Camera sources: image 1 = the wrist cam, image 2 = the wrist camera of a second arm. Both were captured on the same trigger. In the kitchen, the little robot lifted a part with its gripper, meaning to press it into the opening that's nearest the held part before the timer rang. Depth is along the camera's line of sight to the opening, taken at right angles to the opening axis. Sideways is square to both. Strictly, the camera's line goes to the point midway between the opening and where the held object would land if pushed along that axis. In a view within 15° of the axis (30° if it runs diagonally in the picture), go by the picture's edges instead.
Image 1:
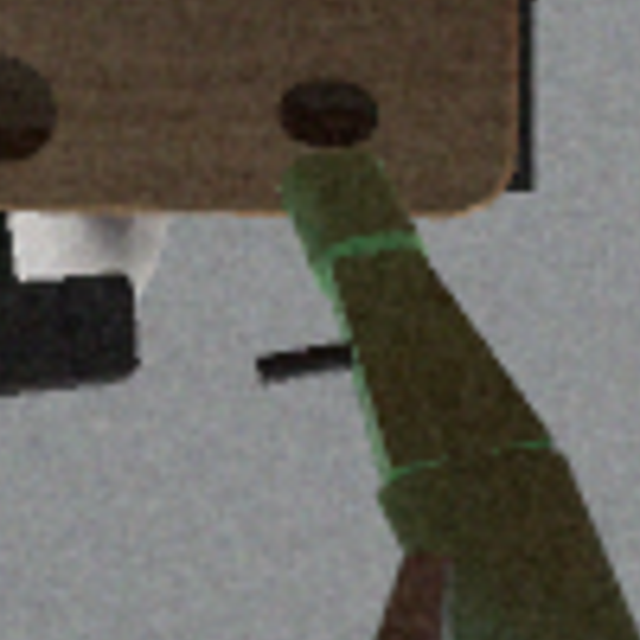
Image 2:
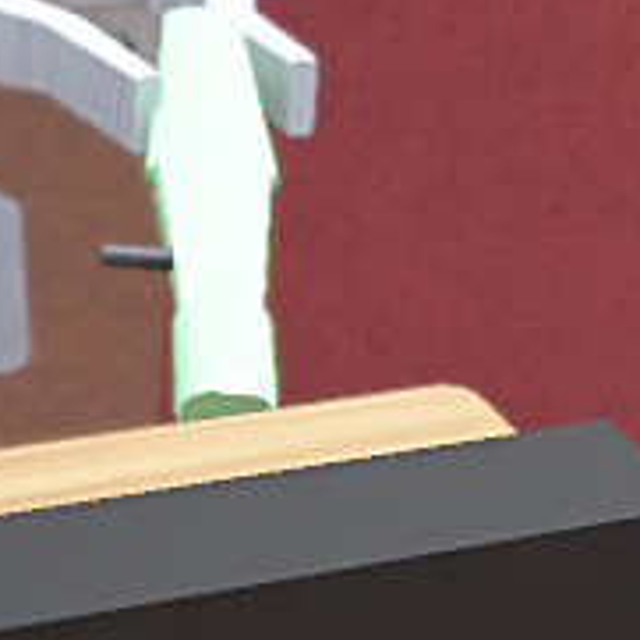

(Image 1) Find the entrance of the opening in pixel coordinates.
(328, 113)

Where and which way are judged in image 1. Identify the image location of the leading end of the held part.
(330, 178)

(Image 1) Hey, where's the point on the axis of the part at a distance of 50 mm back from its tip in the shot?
(477, 490)

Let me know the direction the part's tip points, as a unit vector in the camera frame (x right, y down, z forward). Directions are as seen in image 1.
[-0.28, -0.44, 0.86]

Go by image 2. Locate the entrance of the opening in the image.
(295, 518)

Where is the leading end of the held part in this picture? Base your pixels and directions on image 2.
(226, 417)

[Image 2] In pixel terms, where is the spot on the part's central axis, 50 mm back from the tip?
(211, 171)

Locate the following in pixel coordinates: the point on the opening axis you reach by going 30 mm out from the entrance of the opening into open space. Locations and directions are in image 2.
(189, 393)

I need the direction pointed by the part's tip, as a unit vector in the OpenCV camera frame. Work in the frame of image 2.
[0.07, 0.68, -0.73]

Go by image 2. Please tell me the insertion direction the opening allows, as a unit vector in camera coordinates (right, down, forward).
[0.42, 0.49, -0.76]

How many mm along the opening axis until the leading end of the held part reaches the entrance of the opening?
25.4 mm

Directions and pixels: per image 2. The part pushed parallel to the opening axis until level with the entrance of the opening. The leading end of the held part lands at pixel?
(319, 524)

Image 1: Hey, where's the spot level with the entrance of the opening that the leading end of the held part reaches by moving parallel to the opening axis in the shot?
(351, 104)

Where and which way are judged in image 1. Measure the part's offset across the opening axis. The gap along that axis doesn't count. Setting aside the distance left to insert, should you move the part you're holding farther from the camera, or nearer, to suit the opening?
Farther

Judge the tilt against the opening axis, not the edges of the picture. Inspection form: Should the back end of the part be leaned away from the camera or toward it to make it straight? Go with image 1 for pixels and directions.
The back end should be leaned 6° toward the camera.

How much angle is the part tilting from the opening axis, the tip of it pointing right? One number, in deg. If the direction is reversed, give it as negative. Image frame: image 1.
-22

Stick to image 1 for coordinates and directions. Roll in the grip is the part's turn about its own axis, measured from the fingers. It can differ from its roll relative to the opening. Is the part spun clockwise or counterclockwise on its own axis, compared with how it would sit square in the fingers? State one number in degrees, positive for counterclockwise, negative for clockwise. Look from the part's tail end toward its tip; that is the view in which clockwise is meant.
-3

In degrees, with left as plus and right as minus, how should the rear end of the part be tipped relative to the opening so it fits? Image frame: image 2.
+23°

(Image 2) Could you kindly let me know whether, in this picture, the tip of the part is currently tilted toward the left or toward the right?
The tip is tilted toward the left.
